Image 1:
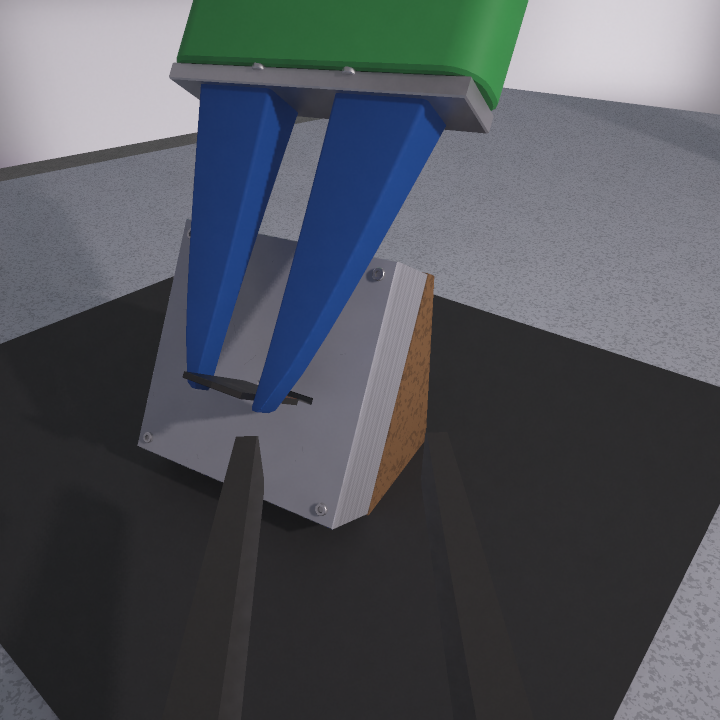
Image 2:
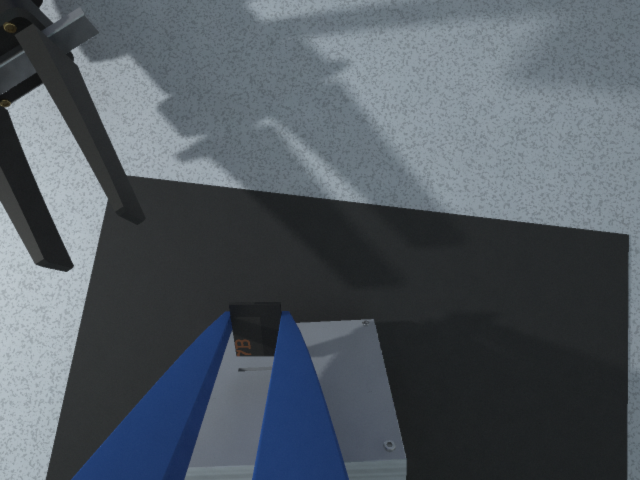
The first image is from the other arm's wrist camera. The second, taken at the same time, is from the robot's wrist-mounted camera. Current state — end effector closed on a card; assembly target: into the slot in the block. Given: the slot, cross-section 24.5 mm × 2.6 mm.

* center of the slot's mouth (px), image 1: (283, 392)
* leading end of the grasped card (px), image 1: (270, 392)
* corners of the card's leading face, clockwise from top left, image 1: (245, 380), (298, 399), (297, 405), (243, 386)
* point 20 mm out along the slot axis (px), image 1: (251, 393)
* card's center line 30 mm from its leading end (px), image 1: (215, 385)
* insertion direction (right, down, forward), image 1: [0.44, 0.03, 0.90]
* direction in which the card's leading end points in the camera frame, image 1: [0.46, 0.12, 0.88]
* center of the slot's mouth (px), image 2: (262, 368)
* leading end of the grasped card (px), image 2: (260, 355)
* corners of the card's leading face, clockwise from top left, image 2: (237, 354), (284, 353), (284, 356), (236, 356)
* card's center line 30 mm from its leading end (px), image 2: (255, 306)
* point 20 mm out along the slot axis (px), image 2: (257, 336)
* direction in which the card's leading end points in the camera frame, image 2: [0.02, 0.90, 0.44]
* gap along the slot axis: 8 mm
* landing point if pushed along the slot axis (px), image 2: (262, 368)
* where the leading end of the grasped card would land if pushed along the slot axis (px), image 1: (283, 392)

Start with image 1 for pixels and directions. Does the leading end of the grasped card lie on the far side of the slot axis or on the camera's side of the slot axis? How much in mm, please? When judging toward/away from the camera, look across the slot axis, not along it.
0 mm

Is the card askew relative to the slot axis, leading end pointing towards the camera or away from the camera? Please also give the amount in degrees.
towards, 1°

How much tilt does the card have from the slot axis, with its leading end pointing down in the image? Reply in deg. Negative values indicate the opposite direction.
+5

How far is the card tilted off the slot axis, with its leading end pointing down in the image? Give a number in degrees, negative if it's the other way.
+5

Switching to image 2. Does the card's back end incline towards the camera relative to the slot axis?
yes

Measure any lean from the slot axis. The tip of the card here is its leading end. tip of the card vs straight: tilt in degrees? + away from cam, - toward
+5°
